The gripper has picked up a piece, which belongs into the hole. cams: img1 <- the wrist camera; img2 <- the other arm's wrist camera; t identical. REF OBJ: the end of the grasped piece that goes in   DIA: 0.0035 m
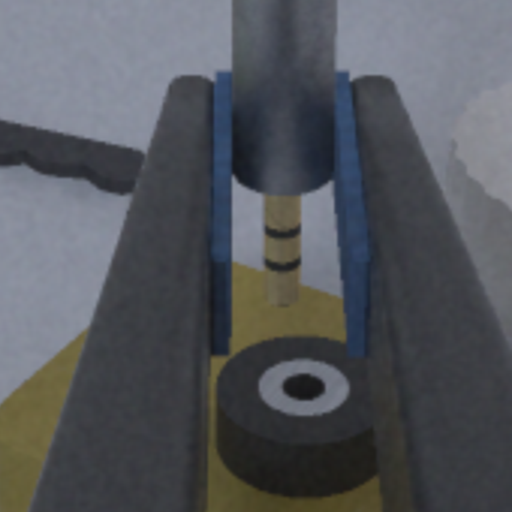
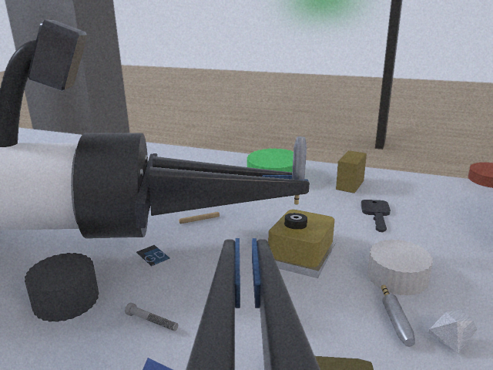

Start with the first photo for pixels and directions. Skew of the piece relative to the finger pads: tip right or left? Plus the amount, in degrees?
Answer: 0°
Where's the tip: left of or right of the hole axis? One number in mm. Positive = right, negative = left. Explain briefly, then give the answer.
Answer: Tip at (281, 300), hole at (303, 387)
Gap along the axis ≈ 9.8 mm
Pushed straight in, it lands at (280, 387)
Its miss has a component of 22.9 px left
Scale that way ≈ 10.38 px/mm
Offset = 22.9 / 10.38 = 2.2 mm
Answer: -2.2
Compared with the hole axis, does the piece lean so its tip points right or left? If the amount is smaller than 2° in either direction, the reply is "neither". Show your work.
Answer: Tip at (281, 300)
20 mm back along its center line: (283, 111)
If it were straight, that would be at (283, 111)
The difference has a component of 0.0 px left
At about 11.01 px/mm, that's 0.0 / 11.01 = 0.0 mm
Its tail end leans asin(0.0 / 20) = 0° that way
Answer: neither
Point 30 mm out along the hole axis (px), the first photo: (307, 110)
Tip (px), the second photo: (296, 204)
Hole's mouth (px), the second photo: (296, 217)
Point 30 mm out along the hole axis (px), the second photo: (298, 179)
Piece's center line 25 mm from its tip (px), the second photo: (298, 172)
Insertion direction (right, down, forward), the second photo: [-0.02, 0.94, 0.33]
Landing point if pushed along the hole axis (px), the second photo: (295, 216)
